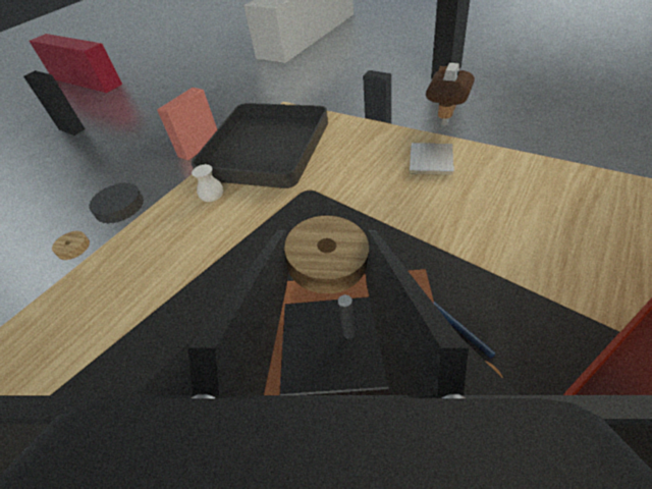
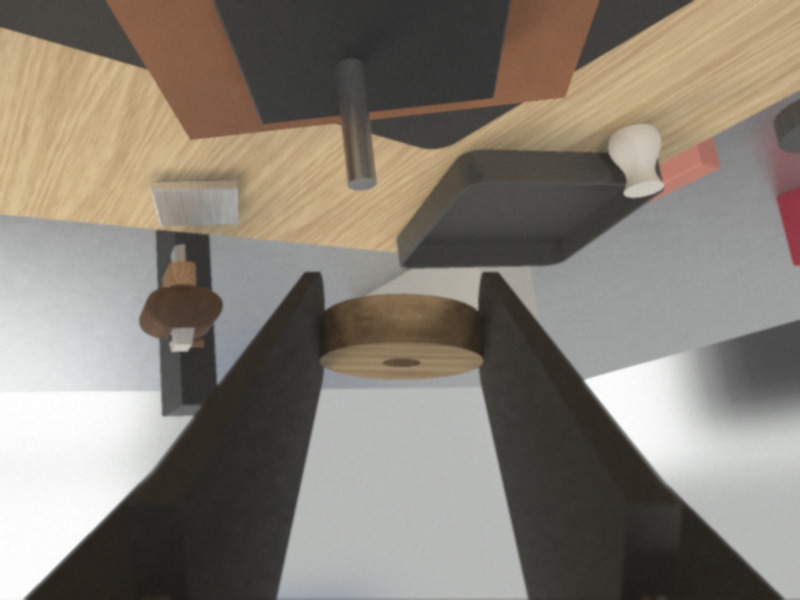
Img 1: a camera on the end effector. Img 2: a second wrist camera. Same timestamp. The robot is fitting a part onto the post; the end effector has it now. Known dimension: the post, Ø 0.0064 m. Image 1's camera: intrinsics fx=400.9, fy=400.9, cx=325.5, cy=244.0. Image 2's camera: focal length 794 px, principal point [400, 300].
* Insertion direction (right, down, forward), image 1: [0.11, 0.68, 0.72]
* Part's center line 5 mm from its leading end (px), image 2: [401, 341]
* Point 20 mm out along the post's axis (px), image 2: [371, 272]
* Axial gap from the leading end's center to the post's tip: 3.09 cm
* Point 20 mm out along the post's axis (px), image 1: [341, 273]
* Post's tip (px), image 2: [362, 184]
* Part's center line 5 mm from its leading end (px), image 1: [326, 252]
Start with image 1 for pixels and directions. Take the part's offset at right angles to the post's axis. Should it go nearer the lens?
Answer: No
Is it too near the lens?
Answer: Yes
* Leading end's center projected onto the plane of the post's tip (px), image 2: [385, 179]
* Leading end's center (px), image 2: [401, 318]
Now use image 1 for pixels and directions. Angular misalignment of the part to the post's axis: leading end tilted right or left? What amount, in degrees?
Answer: Left, 6 degrees
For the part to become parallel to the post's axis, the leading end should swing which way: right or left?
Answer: Right
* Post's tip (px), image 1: [344, 300]
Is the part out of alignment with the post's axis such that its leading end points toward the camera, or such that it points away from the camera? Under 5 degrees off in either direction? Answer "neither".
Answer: neither
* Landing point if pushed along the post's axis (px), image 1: [334, 304]
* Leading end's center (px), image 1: [326, 260]
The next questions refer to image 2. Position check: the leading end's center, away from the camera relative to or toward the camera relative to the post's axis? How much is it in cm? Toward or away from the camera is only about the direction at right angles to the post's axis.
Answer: Toward, 0.15 cm
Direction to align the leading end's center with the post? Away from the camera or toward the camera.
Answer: Away
